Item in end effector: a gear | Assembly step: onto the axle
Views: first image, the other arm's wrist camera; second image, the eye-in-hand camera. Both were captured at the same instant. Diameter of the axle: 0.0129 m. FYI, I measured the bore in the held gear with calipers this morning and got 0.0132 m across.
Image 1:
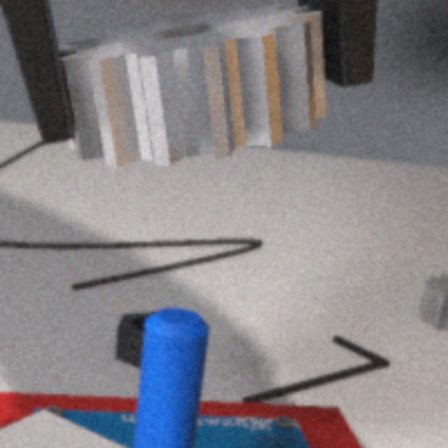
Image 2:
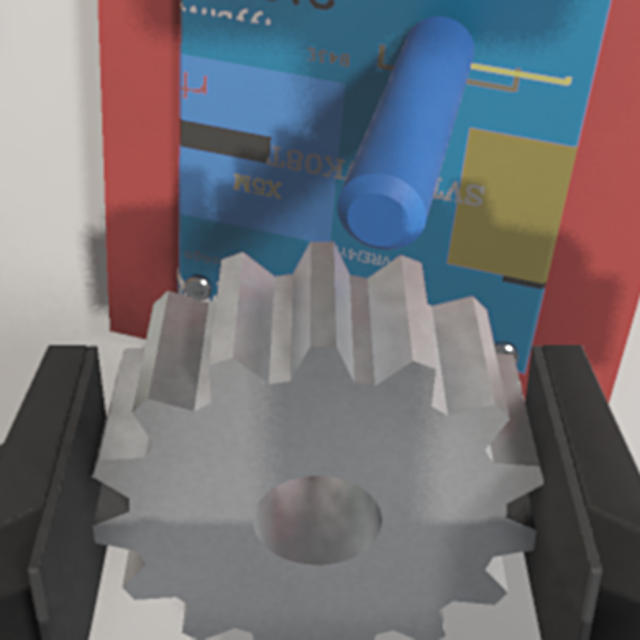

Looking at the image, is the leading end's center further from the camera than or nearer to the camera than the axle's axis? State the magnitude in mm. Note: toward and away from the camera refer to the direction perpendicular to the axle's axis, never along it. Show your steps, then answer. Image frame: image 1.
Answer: Image 1: leading end at (196, 128), axle at (178, 315)
Image 2: leading end at (317, 407), axle at (378, 220)
Let g be the gap along the axis, d the offset away from image 1's camera, and s the offset to the right in image 1
s ≈ -0.6 mm
In image 1 it looks 33.8 mm out along the axis: 0.93 g + 0.36 d = 33.8
In image 2 it looks 22.6 mm out along the axis: 0.58 g + 0.82 d + 0.02 s = 22.6
Solving: g = 35.3 mm, d = 2.6 mm
So: 2.6 mm further

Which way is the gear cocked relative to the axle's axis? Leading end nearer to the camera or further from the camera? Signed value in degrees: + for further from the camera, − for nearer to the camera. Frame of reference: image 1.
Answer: 3

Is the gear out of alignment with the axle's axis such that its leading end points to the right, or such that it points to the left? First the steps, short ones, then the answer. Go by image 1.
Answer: Leading end at (196, 128)
10 mm back along its center line: (189, 70)
If it were straight, that would be at (203, 69)
The difference has a component of 13.5 px to the left
At about 5.69 px/mm, that's 13.5 / 5.69 = 2.4 mm
Its tail end leans asin(2.4 / 10) = 14° that way, so its leading end points to the right
So: Right

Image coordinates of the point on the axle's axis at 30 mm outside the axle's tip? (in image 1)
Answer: (196, 160)

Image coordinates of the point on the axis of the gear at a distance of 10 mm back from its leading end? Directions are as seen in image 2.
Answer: (317, 473)

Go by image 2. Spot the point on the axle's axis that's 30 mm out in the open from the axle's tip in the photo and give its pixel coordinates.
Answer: (328, 359)

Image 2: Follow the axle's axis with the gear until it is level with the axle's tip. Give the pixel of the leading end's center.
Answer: (377, 237)

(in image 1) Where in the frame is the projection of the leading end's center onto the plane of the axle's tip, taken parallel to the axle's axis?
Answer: (176, 310)

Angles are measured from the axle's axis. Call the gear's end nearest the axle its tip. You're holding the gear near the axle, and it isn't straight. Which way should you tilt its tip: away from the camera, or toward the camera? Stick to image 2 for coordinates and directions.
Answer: toward
